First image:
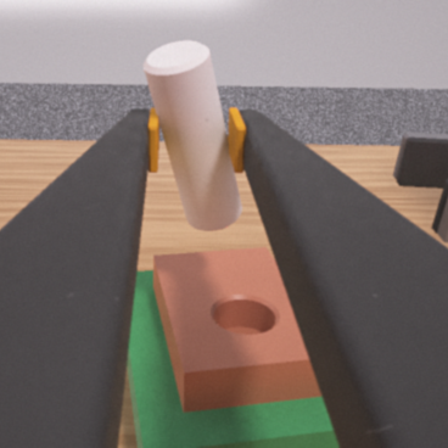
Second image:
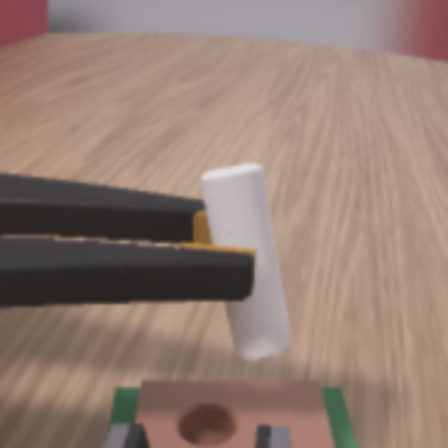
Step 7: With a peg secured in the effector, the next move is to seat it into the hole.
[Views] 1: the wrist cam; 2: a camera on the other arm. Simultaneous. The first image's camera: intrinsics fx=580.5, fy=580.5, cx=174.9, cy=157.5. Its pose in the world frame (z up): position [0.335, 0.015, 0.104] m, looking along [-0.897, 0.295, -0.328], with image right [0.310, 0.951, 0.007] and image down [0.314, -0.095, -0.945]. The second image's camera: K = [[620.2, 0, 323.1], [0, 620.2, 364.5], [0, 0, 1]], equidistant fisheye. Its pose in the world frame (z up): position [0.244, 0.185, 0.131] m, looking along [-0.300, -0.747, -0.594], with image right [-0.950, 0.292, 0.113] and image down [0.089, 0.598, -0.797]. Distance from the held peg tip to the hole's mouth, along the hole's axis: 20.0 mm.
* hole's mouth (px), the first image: (244, 313)
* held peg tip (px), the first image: (214, 215)
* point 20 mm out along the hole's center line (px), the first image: (249, 238)
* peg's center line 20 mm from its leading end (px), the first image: (198, 150)
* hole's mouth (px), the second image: (207, 424)
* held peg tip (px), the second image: (263, 350)
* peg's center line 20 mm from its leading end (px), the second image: (249, 272)
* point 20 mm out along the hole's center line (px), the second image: (206, 362)
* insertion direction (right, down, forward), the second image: [-0.11, 0.80, 0.59]
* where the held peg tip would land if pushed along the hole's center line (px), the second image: (259, 411)
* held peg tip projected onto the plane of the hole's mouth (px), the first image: (212, 284)

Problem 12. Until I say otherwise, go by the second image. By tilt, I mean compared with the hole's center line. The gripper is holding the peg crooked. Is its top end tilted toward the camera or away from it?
away

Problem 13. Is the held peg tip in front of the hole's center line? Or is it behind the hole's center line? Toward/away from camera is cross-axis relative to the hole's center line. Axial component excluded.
behind

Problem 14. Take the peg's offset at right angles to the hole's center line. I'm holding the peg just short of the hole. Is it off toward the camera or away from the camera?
It's off away from the camera.

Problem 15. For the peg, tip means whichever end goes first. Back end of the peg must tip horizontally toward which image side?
Right

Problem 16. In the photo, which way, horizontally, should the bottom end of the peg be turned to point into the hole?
Left
